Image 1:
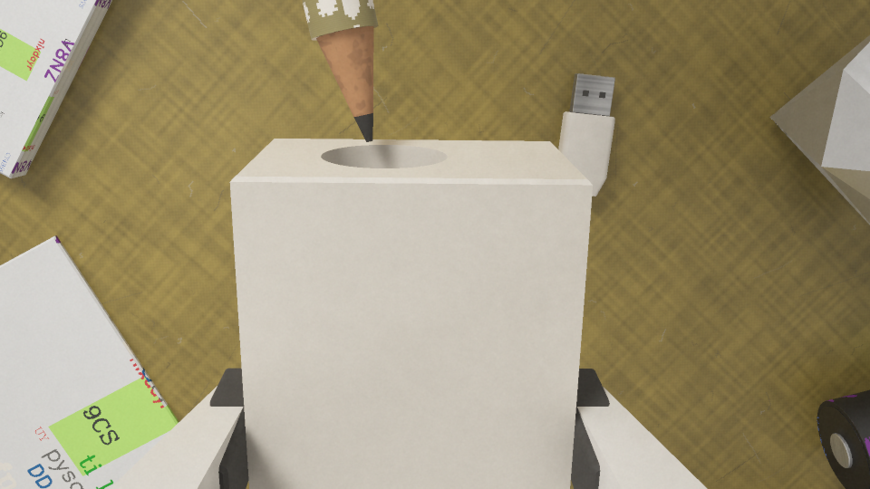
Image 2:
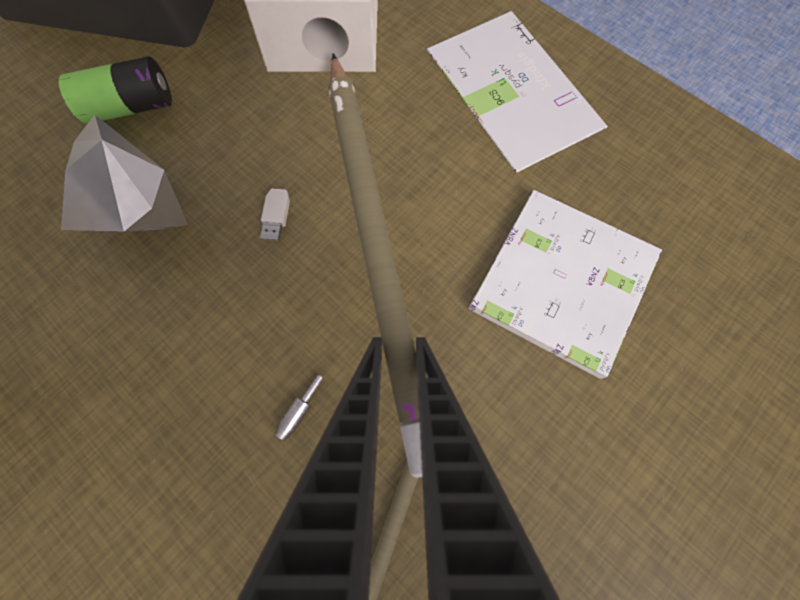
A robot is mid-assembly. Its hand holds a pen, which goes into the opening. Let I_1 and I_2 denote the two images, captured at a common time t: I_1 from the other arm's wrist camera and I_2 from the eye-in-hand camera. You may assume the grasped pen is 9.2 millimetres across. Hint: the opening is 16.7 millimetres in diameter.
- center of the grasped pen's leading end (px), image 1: (369, 141)
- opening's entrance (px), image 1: (384, 155)
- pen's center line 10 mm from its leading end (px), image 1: (353, 68)
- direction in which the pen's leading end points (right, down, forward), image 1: [0.21, 0.96, 0.19]
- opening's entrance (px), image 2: (325, 40)
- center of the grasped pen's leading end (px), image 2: (333, 54)
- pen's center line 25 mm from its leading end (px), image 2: (345, 109)
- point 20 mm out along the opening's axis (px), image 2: (321, 81)
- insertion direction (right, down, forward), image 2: [0.00, -0.93, 0.38]
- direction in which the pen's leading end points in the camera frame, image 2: [-0.22, -0.94, 0.27]
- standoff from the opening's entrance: 0.001 m
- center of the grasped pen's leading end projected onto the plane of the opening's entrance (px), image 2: (333, 52)
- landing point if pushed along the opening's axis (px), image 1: (369, 149)
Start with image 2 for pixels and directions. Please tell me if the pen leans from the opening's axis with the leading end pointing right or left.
left
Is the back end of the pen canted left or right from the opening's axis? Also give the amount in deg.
14 degrees right
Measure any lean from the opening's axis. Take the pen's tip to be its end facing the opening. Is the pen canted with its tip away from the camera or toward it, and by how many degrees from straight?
Tip toward the camera, 3°
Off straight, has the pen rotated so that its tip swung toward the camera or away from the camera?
Toward the camera
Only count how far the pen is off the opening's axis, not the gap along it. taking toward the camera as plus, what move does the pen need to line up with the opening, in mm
+4 mm
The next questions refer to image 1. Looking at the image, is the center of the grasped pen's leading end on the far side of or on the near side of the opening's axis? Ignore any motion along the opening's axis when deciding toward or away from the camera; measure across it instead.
far side
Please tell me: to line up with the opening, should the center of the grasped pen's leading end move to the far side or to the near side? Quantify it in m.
0.005 m to the near side
